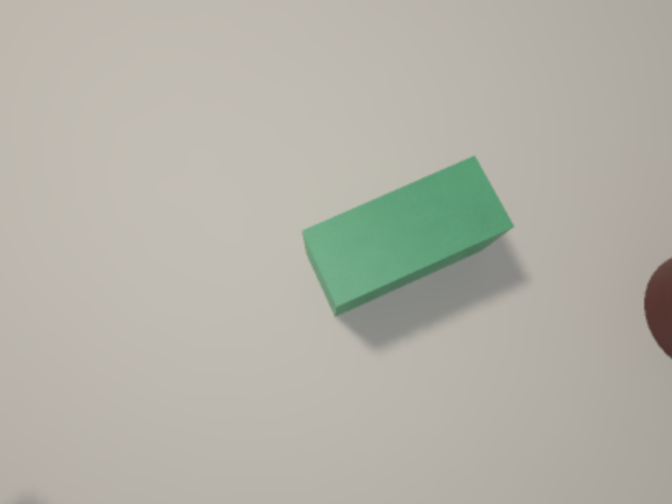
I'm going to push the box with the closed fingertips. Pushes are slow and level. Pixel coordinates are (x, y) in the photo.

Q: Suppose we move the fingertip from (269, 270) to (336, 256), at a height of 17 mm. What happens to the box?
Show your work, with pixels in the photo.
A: In the photo, it goes mostly right.
The center of mass is at (400, 241).
The push's line passes through the center of mass.
Pushing right, through the center of mass, slides it with almost no turn.
Answer: It slides along with almost no turn.
